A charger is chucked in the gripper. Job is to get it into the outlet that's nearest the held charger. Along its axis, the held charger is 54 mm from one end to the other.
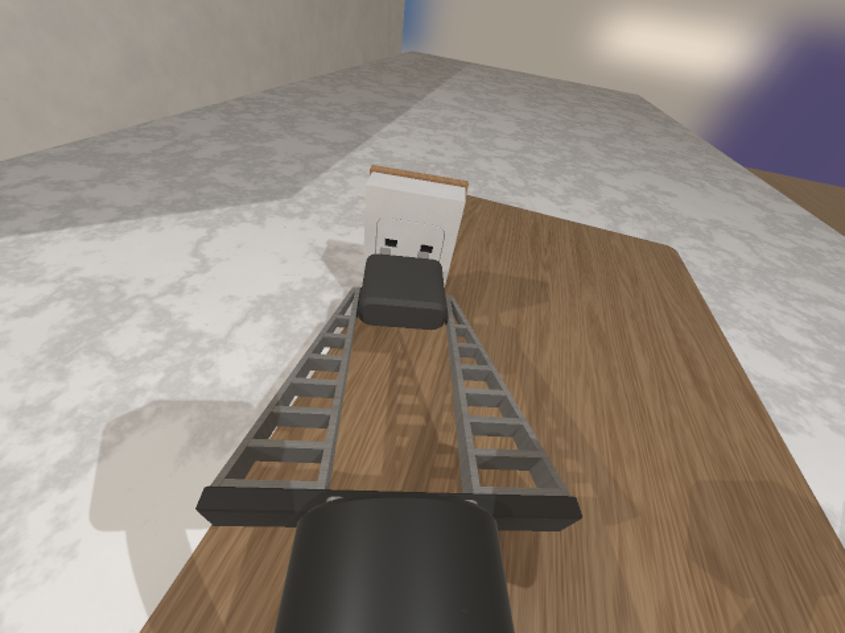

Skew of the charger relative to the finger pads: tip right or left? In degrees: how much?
0 degrees

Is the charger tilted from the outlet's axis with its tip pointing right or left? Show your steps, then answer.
Tip at (404, 252)
50 mm back along its center line: (402, 311)
If it were straight, that would be at (390, 309)
The difference has a component of 12.5 px right
At about 2.11 px/mm, that's 12.5 / 2.11 = 5.9 mm
Its tail end leans asin(5.9 / 50) = 7° that way, so its tip points left
Answer: left

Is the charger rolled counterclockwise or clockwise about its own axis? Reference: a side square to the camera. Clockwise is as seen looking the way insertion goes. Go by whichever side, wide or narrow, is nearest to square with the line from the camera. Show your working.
Across its tip, its midline runs from (380, 249) to (428, 254)
Square to the camera, that would run from (380, 251) to (428, 252)
So it's rolled about 5° clockwise
Answer: clockwise
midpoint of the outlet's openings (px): (408, 246)
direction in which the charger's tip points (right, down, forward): [-0.02, -0.70, 0.72]
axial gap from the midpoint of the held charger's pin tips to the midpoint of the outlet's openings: 9.9 mm
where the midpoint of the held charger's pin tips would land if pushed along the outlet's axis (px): (406, 243)
